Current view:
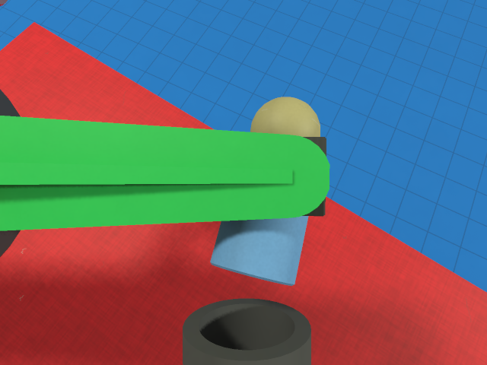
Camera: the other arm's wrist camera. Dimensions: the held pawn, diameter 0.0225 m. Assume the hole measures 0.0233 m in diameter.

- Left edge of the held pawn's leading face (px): [211, 264]
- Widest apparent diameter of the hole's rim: 96 px
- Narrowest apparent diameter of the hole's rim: 46 px
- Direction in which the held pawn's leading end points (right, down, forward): [-0.24, 0.94, -0.23]

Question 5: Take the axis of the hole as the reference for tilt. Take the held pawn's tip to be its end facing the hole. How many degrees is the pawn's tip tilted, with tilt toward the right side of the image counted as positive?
-14°

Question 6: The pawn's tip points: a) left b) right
a
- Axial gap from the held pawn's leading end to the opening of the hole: 10 mm
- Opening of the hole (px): [246, 323]

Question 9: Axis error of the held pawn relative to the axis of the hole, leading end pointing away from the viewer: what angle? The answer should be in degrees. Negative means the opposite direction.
-15

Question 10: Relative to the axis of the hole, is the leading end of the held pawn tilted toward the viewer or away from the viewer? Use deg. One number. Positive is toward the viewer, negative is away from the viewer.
15
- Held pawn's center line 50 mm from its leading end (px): [291, 105]

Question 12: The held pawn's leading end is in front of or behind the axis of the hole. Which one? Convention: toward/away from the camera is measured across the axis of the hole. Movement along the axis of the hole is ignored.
Behind

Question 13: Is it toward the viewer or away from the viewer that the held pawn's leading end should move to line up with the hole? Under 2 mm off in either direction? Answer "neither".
Toward
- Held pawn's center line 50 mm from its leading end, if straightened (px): [251, 81]
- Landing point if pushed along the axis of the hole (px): [251, 313]
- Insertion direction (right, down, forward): [0.00, 1.00, 0.02]
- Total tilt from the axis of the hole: 21°
